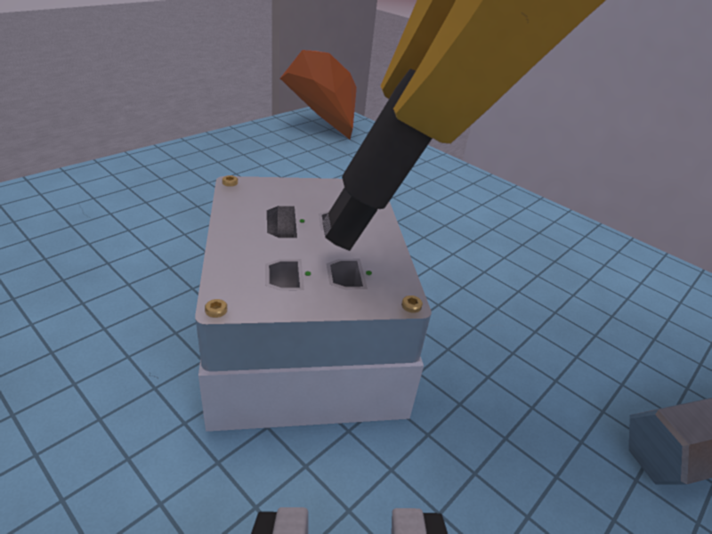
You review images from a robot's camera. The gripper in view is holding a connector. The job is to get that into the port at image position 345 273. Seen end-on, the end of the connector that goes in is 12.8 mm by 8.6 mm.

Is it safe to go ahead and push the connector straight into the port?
No. Tilt the connector's top 24.8° left and 5.8° closer to the camera, pivoting on its tip. Shift the connector 4.5 mm right and 6.1 mm closer to the camera. Then push it straight in.
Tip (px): (335, 235)
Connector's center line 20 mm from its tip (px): (368, 184)
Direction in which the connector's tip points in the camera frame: [-0.51, 0.73, 0.46]
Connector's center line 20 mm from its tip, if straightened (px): (340, 178)
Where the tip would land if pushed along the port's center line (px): (333, 260)
